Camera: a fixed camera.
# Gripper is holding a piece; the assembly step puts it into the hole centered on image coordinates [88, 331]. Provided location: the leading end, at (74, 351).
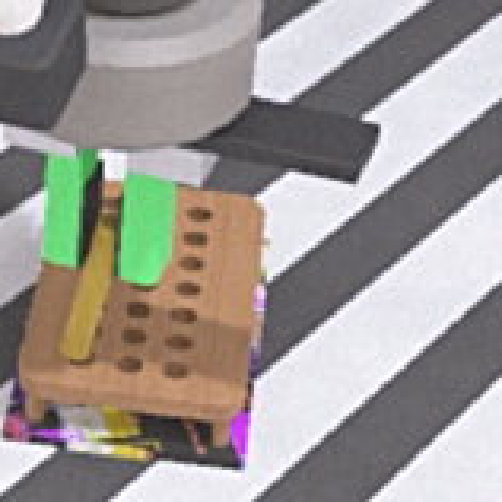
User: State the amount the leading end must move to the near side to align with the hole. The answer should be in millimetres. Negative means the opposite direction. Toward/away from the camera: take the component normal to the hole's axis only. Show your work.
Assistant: Leading end at (74, 351), hole at (88, 331)
Gap along the axis ≈ 0.8 mm
Pushed straight in, it lands at (74, 353)
Its miss has a component of 23.3 px to the near side
Scale that way ≈ 2.19 px/mm
Offset = 23.3 / 2.19 = 10.6 mm
Answer: -10.6
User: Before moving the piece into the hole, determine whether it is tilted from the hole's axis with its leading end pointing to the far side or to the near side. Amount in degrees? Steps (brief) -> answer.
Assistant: If it were straight, the piece would be seen about 52° from end-on
It's seen about 50° from end-on
Its upper end leans 52 - 50 = 2° to the near side, so its leading end points to the far side
Answer: 2° to the far side
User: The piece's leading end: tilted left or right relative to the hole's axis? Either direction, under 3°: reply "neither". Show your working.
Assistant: Leading end at (74, 351)
30 mm back along its center line: (99, 268)
If it were straight, that would be at (81, 262)
The difference has a component of 18.2 px right
At about 3.74 px/mm, that's 18.2 / 3.74 = 4.9 mm
Its upper end leans asin(4.9 / 30) = 9° that way, so its leading end points left
Answer: left
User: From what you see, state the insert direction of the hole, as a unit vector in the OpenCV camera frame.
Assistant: [-0.03, 0.81, 0.59]
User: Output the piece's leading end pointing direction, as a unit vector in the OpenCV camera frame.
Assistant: [-0.19, 0.76, 0.63]
